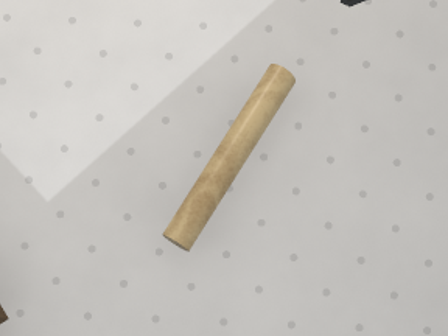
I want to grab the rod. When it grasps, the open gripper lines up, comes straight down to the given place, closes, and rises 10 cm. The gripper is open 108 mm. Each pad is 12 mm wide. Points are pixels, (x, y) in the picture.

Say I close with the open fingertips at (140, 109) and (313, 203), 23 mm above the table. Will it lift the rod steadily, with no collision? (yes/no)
no
